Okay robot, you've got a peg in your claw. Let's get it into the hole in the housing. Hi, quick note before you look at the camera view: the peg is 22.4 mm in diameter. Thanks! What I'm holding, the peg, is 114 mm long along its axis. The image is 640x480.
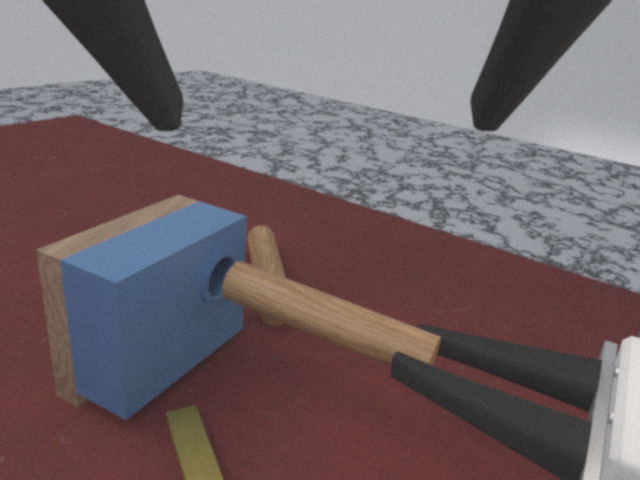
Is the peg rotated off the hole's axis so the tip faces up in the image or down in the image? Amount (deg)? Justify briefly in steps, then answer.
Tip at (234, 280)
50 mm back along its center line: (314, 312)
If it were straight, that would be at (313, 309)
The difference has a component of 1.7 px down in the image
At about 1.95 px/mm, that's 1.7 / 1.95 = 0.9 mm
Its tail end leans asin(0.9 / 50) = 1° that way, so its tip points up in the image
Answer: up, 1°

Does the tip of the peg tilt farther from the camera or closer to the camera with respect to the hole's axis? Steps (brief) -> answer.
Tip at (234, 280)
50 mm back along its center line: (314, 312)
If it were straight, that would be at (313, 309)
The difference has a component of 2.6 px farther from the camera
At about 0.72 px/mm, that's 2.6 / 0.72 = 3.6 mm
Its tail end leans asin(3.6 / 50) = 4° that way, so its tip points closer to the camera
Answer: closer
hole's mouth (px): (222, 277)
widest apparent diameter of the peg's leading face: 41 px
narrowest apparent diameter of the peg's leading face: 18 px
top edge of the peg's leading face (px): (241, 261)
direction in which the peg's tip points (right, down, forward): [-0.89, -0.30, 0.33]
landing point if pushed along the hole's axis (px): (223, 276)
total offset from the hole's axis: 0.9 mm
